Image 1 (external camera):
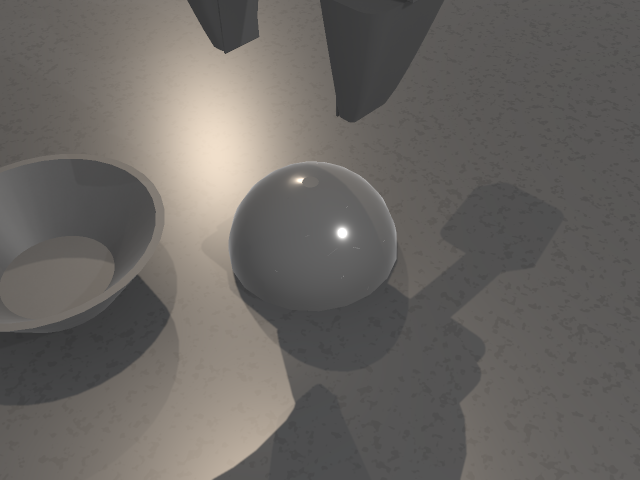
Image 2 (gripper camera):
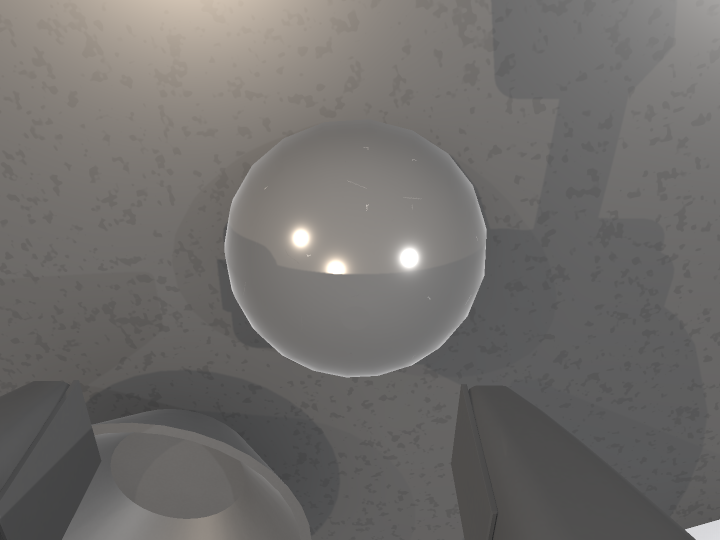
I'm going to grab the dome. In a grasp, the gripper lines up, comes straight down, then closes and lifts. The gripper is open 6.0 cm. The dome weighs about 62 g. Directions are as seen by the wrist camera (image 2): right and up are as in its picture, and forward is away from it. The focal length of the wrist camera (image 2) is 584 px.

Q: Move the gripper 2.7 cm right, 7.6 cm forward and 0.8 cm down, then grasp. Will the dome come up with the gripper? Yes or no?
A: No
